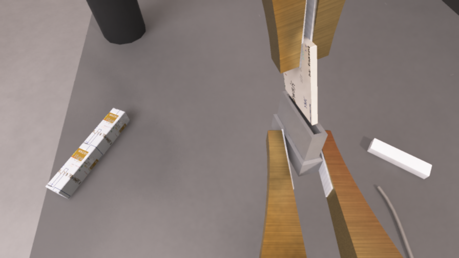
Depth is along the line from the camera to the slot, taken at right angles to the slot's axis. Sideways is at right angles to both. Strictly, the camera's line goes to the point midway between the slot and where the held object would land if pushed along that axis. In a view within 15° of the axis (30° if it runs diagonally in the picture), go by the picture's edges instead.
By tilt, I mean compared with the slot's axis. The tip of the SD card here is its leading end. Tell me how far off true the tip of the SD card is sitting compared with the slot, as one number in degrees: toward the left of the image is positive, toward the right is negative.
-13°

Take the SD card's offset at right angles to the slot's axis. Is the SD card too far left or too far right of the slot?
left

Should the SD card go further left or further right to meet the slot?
right

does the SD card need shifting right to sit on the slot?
yes

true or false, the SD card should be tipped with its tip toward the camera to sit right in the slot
true

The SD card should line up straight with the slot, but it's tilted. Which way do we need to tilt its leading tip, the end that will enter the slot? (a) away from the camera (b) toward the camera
b
